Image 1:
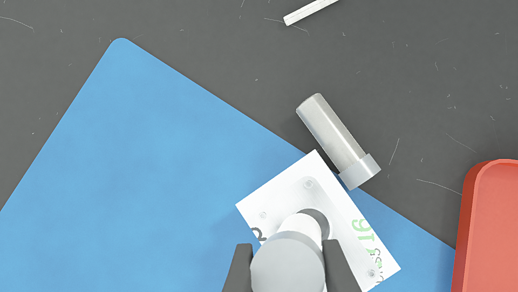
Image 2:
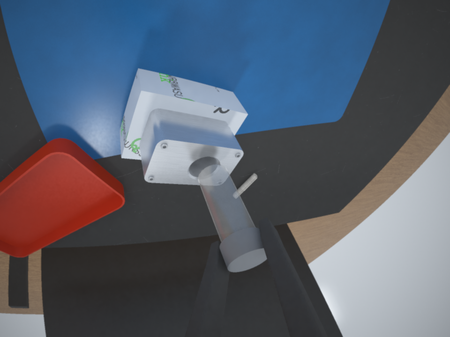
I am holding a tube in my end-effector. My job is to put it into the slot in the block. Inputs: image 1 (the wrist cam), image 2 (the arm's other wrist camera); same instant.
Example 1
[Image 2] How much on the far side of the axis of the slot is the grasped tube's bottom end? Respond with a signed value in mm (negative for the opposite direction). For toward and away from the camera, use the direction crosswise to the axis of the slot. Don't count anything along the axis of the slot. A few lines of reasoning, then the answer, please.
Tip at (212, 174), slot at (204, 168)
Gap along the axis ≈ 10.8 mm
Pushed straight in, it lands at (208, 164)
Its miss has a component of 2.2 px to the near side
Scale that way ≈ 0.79 px/mm
Offset = 2.2 / 0.79 = 2.8 mm
=> -2.8
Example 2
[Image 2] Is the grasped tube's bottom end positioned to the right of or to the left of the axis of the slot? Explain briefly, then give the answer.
Tip at (212, 174), slot at (204, 168)
Gap along the axis ≈ 10.8 mm
Pushed straight in, it lands at (208, 164)
Its miss has a component of 5.5 px right
Scale that way ≈ 1.27 px/mm
Offset = 5.5 / 1.27 = 4.3 mm
=> Right
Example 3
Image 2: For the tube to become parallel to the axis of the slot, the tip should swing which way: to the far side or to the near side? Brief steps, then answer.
If it were straight, the tube would be seen about 54° from end-on
It's seen about 48° from end-on
Its rear end leans 54 - 48 = 6° to the near side, so its tip points to the far side
=> Near side
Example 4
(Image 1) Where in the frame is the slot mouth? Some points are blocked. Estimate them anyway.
(309, 229)
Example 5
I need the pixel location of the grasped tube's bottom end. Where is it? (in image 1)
(300, 233)
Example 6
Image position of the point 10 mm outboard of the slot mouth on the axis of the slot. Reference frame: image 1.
(309, 231)
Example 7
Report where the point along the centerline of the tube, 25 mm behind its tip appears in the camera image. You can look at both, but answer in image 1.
(297, 244)
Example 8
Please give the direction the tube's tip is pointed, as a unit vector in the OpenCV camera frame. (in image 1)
[0.18, 0.01, 0.98]
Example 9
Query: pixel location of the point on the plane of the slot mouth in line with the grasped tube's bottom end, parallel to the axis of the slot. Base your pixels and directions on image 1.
(301, 231)
